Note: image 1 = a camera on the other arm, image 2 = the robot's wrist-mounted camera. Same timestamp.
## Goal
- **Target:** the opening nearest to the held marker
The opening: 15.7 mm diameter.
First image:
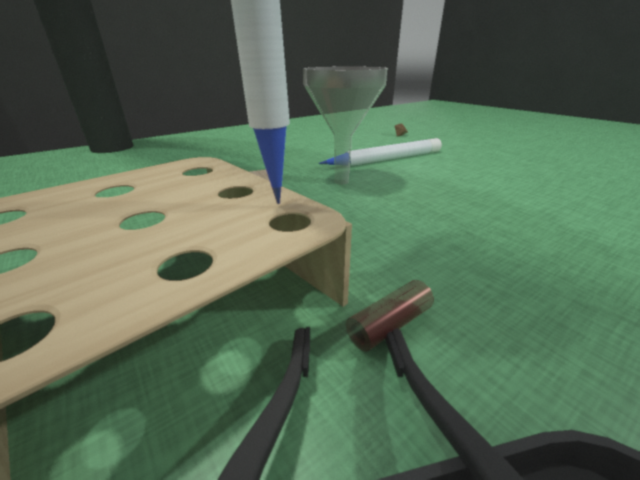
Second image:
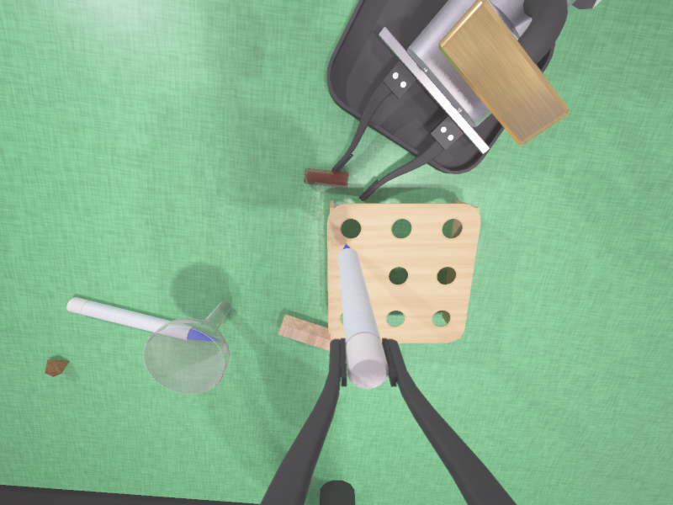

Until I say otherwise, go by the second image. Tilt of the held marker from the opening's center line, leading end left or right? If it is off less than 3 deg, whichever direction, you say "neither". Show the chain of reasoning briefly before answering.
Leading end at [345, 244]
50 mm back along its center line: [350, 269]
If it were straight, that would be at [348, 267]
The difference has a component of 1.4 px right
At about 1.63 px/mm, that's 1.4 / 1.63 = 0.9 mm
Its tail end leans asin(0.9 / 50) = 1° that way, so its leading end points left
So: neither
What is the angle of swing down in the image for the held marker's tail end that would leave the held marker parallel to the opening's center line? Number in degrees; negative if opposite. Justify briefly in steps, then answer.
Leading end at [345, 244]
50 mm back along its center line: [350, 269]
If it were straight, that would be at [348, 267]
The difference has a component of 1.8 px down in the image
At about 1.53 px/mm, that's 1.8 / 1.53 = 1.2 mm
Its tail end leans asin(1.2 / 50) = 1° that way, so its leading end points up in the image
So: -1
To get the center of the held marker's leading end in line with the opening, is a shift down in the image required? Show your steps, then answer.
Leading end at [345, 244], opening at [351, 229]
Gap along the axis ≈ 1.3 mm
Pushed straight in, it lands at [345, 244]
Its miss has a component of 15.0 px down in the image
Scale that way ≈ 1.26 px/mm
Offset = 15.0 / 1.26 = 11.9 mm
So: No
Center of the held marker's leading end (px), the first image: [278, 203]
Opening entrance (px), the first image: [289, 219]
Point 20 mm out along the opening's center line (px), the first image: [286, 166]
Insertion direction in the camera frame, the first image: [0.01, 0.86, 0.52]
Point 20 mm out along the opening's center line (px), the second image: [352, 235]
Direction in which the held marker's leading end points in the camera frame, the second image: [-0.02, -0.33, 0.94]
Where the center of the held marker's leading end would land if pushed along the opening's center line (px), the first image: [278, 206]
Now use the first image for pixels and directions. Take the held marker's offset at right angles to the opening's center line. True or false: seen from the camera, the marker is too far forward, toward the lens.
False
